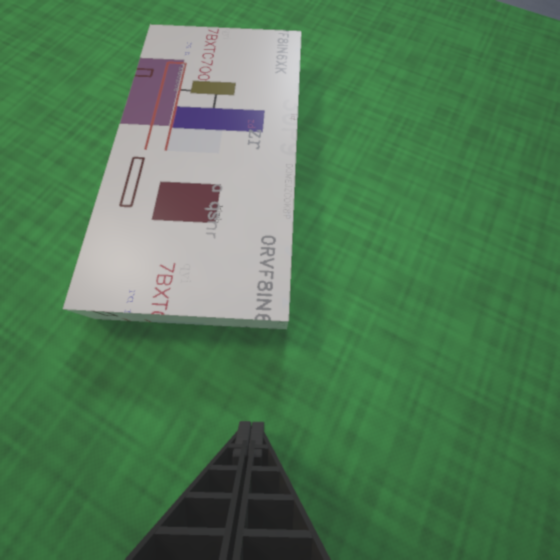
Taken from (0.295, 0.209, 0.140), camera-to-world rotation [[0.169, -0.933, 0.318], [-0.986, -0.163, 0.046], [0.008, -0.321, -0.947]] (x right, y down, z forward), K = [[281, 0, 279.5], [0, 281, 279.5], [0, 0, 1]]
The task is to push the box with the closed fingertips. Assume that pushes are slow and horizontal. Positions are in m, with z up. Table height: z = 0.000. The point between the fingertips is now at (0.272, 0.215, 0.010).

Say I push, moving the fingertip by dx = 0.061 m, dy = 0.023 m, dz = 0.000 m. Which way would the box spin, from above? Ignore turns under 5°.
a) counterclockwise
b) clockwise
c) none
c

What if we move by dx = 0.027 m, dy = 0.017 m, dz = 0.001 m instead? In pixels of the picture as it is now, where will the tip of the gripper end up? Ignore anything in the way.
(226, 356)

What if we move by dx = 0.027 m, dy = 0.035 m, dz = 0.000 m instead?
(186, 349)

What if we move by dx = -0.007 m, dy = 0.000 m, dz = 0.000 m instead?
(248, 450)

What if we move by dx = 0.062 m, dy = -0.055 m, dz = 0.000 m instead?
(392, 307)
